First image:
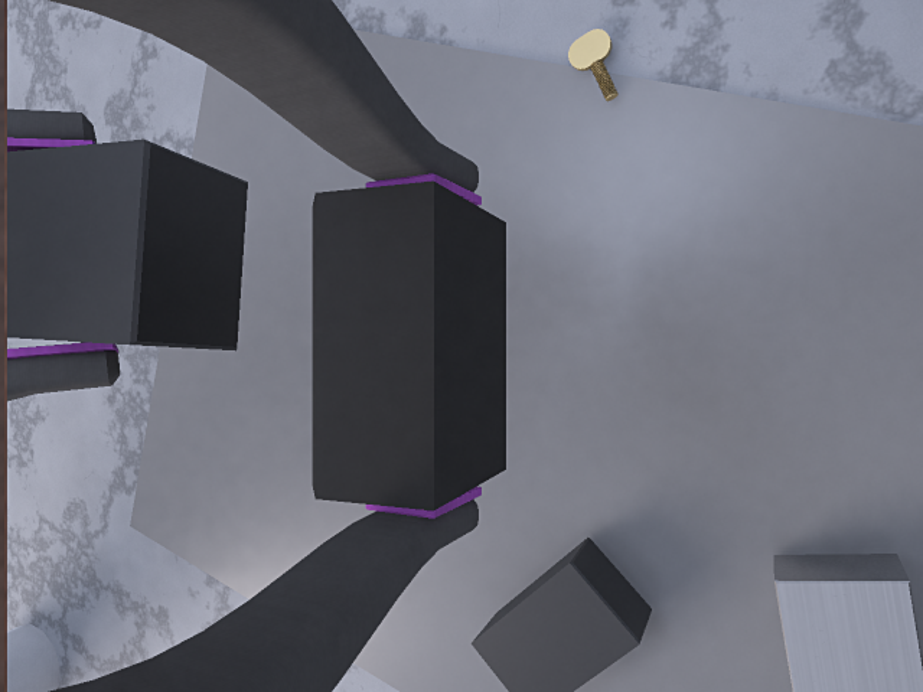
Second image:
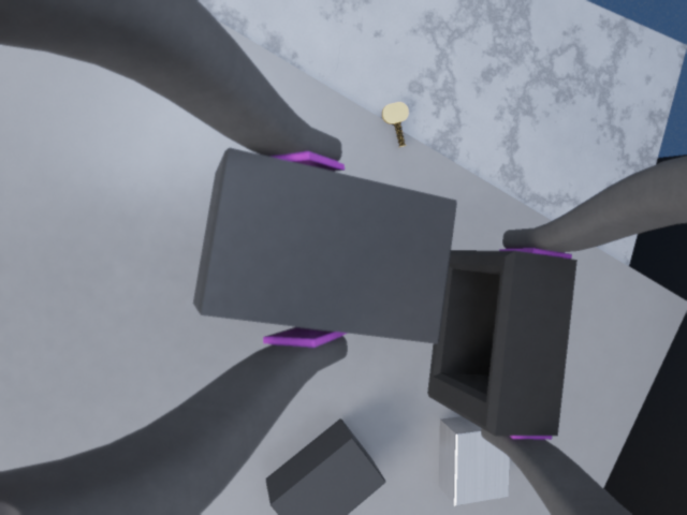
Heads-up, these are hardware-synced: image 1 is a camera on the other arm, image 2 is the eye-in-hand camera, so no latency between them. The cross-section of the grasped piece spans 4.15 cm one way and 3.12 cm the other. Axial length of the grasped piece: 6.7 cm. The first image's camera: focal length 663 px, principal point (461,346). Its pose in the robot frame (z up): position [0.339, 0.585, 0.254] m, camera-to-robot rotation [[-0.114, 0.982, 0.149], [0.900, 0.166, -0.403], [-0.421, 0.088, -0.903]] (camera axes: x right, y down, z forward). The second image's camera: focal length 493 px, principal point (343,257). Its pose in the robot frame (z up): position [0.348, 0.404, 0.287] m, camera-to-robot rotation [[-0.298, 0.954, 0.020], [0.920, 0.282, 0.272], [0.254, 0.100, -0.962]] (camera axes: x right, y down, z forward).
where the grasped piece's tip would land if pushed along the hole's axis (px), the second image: (502,281)
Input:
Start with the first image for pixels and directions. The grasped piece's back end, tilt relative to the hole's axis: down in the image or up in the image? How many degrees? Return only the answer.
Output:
up, 2.5 degrees
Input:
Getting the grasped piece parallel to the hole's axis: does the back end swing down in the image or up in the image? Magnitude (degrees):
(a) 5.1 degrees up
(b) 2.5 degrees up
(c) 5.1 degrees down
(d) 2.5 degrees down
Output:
d
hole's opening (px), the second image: (464,326)
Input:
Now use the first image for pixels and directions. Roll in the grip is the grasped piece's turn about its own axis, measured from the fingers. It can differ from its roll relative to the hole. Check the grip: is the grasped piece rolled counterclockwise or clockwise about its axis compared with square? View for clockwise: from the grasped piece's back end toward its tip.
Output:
counterclockwise
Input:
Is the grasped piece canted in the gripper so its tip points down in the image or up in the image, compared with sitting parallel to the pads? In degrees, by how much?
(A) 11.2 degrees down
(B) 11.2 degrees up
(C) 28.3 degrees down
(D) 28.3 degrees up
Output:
A
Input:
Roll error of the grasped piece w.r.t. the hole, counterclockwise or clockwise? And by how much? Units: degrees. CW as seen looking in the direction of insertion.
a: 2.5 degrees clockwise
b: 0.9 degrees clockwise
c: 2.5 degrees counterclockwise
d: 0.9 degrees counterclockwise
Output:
c
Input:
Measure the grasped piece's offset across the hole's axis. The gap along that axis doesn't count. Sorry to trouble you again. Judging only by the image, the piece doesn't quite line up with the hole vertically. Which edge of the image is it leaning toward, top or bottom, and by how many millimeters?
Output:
Top, 20 mm
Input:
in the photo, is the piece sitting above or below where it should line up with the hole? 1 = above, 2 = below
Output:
1
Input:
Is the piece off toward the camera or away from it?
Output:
toward
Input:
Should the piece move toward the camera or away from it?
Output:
away
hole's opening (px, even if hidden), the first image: (360,336)
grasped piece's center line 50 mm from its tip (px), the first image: (41,256)
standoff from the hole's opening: 30 mm
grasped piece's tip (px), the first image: (197,255)
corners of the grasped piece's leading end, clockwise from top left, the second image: (410,214), (457,203), (439,341), (394,329)
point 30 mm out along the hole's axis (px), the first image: (254,337)
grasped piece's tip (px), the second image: (423,271)
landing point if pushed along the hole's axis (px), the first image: (312,247)
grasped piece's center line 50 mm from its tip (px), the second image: (267,244)
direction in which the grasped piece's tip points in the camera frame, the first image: [0.93, 0.04, -0.37]
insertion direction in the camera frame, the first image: [0.93, 0.00, -0.37]
